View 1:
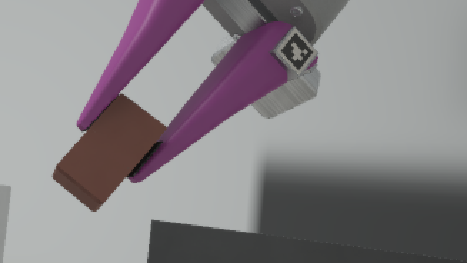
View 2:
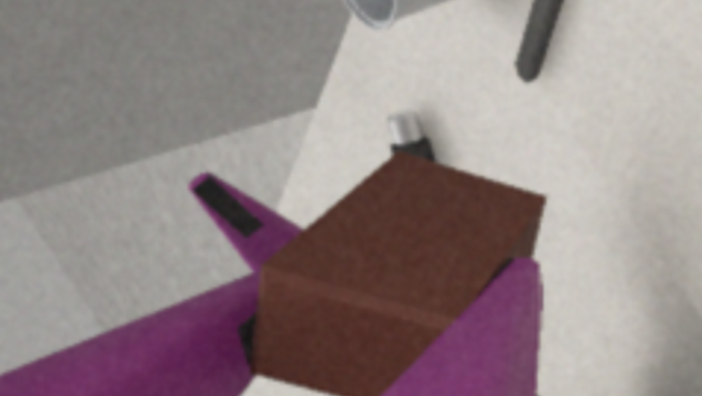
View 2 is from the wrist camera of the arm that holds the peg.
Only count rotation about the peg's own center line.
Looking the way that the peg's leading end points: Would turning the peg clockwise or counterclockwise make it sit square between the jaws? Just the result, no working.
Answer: counterclockwise
